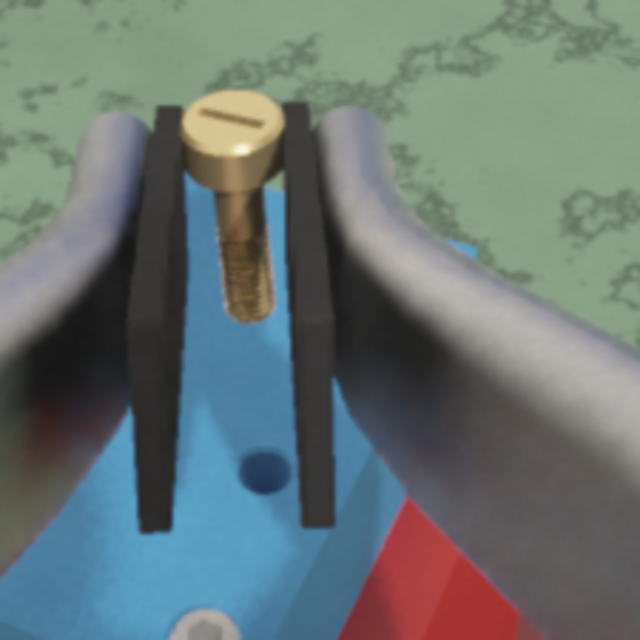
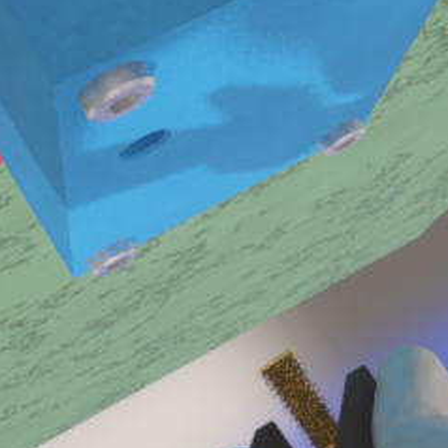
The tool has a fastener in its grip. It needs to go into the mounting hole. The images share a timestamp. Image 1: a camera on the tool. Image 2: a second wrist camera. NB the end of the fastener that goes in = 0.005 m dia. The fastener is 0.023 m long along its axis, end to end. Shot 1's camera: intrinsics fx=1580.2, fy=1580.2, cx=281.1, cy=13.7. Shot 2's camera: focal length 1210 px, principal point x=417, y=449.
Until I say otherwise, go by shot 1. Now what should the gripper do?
Swing the fastener's back end 3° right, pivoting on its tip. Shift the fastener 1 mm right and 3 mm away from the camera. Then slide it straight in.
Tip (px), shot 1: x=250, y=307
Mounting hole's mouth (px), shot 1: x=264, y=470
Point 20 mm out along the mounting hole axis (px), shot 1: x=261, y=338
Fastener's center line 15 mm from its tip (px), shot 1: x=238, y=188
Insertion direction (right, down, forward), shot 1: [0.01, 0.83, 0.55]
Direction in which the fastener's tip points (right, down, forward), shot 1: [0.07, 0.84, 0.54]
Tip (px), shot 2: x=275, y=360
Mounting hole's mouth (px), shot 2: x=144, y=146
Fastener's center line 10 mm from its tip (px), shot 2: x=328, y=438
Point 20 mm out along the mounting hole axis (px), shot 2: x=240, y=306
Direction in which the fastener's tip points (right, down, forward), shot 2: [-0.56, -0.83, -0.05]
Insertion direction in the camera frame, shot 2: [-0.51, -0.86, -0.05]
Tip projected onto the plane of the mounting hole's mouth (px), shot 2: x=141, y=138
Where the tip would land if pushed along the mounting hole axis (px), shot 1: x=256, y=492
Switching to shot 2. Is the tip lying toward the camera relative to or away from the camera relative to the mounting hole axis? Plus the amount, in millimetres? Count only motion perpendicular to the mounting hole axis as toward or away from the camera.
3 mm toward
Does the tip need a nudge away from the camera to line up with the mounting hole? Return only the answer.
Yes
